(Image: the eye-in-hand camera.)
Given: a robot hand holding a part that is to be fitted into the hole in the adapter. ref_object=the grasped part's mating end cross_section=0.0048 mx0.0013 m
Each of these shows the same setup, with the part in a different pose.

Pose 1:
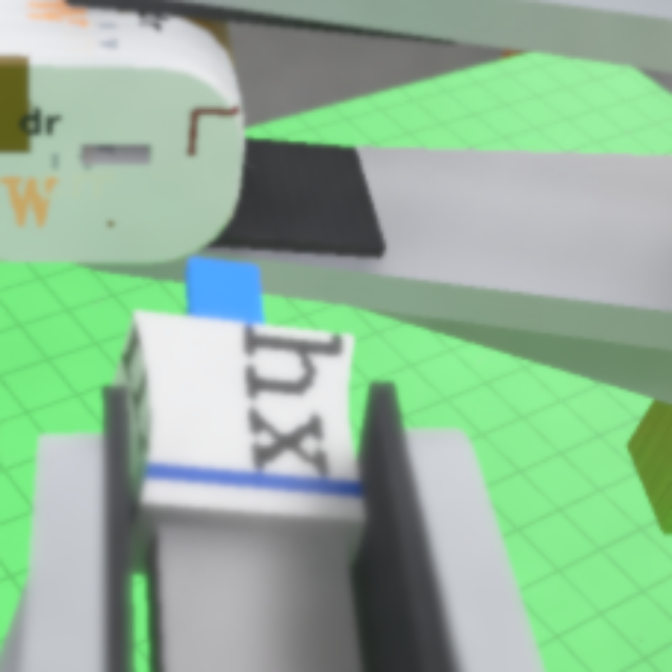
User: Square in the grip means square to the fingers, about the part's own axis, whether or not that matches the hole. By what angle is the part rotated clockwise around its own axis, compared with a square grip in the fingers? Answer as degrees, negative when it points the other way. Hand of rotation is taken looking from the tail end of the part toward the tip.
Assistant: 11
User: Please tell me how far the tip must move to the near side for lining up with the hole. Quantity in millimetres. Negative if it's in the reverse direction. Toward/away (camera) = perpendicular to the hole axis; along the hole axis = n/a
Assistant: -1.1
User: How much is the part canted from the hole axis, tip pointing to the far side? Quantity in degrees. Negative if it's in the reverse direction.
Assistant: -9
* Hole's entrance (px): [116, 154]
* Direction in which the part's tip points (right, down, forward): [-0.04, -0.87, 0.48]

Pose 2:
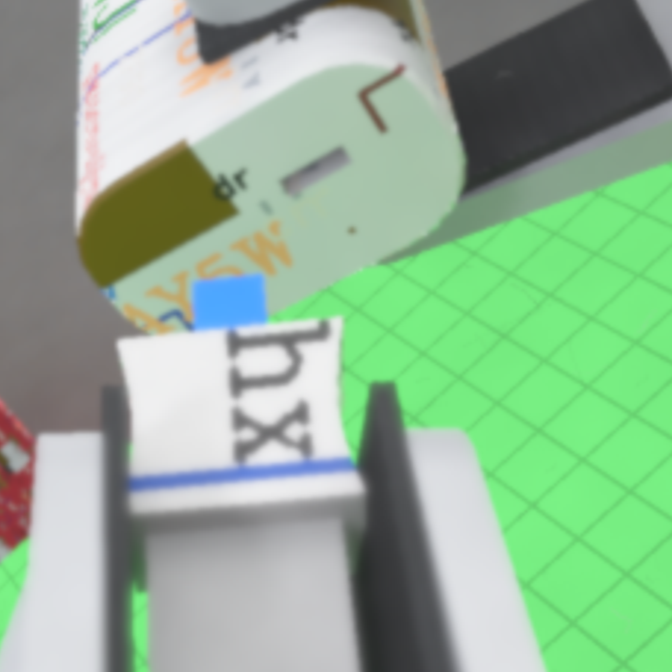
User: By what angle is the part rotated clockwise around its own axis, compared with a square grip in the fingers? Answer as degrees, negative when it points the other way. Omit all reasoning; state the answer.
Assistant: -8
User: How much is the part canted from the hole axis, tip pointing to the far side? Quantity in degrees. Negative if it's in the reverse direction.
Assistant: -3
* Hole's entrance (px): [315, 171]
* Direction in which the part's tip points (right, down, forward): [-0.01, -0.83, 0.56]

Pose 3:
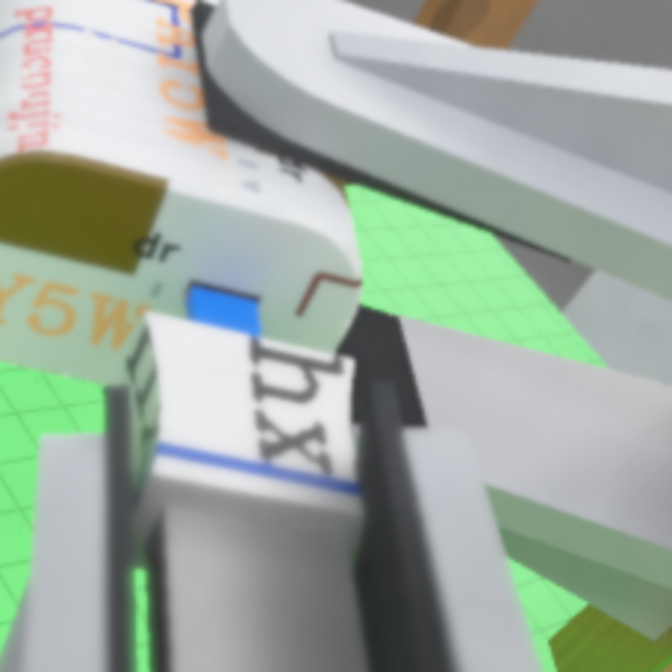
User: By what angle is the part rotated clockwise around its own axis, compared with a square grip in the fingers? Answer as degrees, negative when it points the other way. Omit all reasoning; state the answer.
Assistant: 18
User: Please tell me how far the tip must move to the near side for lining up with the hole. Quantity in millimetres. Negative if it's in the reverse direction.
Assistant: 0.1
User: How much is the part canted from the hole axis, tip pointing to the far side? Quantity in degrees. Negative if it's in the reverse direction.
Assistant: 0
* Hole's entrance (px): [222, 297]
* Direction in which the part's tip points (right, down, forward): [-0.03, -0.78, 0.62]

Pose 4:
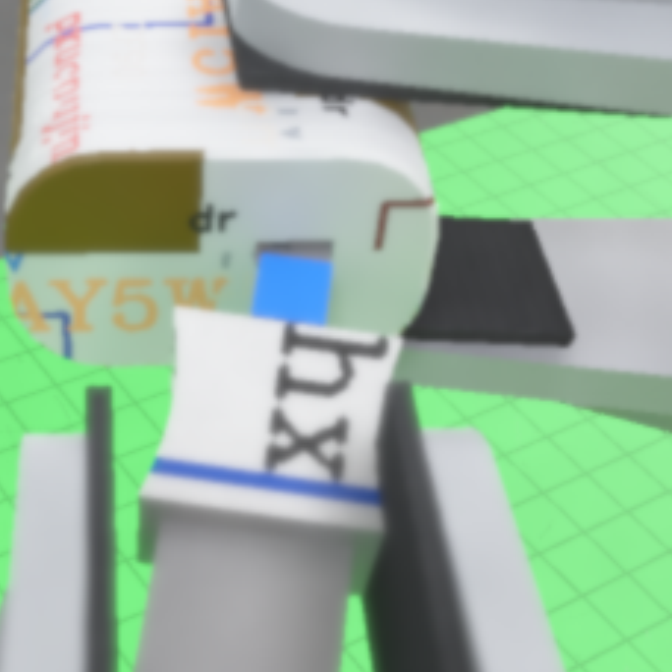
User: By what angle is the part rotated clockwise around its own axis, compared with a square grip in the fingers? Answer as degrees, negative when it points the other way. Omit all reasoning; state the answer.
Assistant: 0
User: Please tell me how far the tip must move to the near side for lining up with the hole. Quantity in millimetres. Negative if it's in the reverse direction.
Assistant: -0.1
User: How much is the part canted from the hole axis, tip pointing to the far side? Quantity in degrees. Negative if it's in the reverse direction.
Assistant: -9
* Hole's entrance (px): [294, 251]
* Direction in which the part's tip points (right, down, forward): [0.16, -0.88, 0.45]

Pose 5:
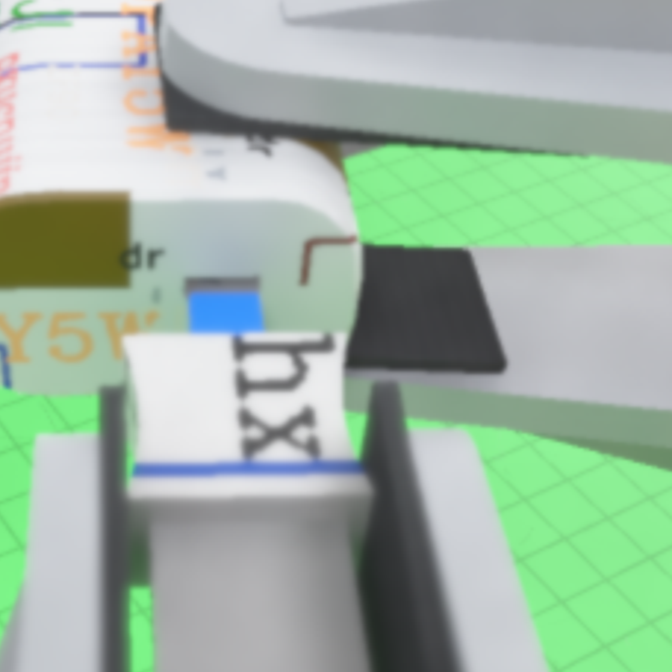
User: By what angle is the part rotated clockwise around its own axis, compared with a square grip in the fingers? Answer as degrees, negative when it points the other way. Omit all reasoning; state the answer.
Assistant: 0
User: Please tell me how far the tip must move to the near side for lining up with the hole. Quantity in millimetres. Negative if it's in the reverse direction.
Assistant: 0.0
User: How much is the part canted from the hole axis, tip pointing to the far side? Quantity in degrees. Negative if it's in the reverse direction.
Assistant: 0
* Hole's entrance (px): [222, 287]
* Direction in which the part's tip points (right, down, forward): [-0.03, -0.78, 0.62]

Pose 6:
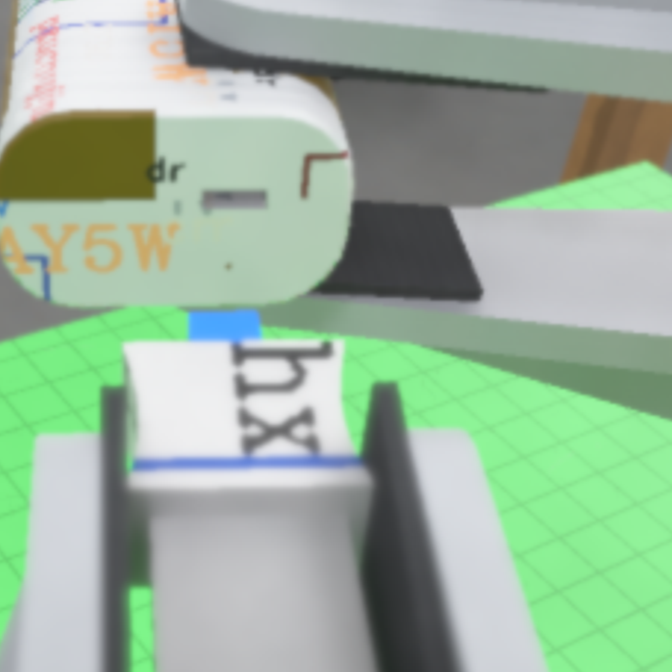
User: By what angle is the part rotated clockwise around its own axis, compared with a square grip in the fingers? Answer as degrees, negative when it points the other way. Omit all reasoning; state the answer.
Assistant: 0
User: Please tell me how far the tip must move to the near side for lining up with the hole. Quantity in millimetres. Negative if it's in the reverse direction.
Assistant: -2.6
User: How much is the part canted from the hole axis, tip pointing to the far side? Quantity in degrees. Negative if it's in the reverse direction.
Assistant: 0
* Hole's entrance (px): [234, 199]
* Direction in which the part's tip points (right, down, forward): [-0.03, -0.72, 0.69]

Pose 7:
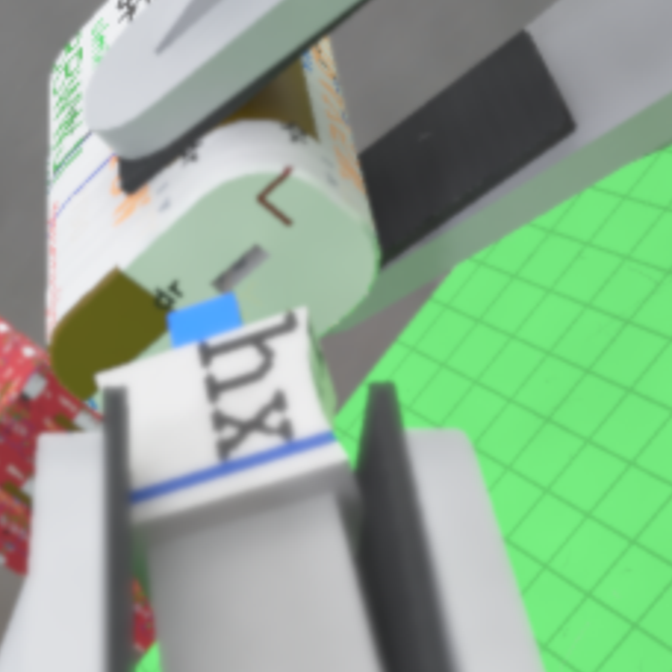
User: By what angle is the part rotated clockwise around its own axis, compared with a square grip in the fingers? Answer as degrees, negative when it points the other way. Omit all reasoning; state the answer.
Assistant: -19
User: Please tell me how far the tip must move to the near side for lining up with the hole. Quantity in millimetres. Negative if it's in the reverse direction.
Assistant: -8.2
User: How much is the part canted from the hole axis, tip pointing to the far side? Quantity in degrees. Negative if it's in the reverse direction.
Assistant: 1
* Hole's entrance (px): [239, 269]
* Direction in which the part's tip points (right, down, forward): [-0.09, -0.75, 0.65]

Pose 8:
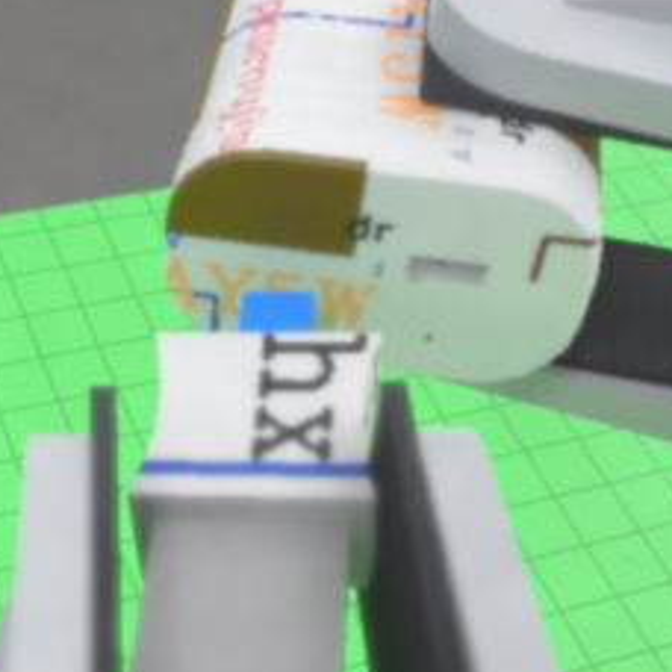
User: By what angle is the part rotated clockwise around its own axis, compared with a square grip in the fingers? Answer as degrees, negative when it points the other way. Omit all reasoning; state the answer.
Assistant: -7
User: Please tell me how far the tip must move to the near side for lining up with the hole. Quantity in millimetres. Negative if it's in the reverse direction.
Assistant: 2.2
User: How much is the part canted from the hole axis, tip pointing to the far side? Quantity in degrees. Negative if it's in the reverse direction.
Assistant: 3
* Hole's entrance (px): [447, 270]
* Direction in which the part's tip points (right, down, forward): [0.13, -0.78, 0.61]
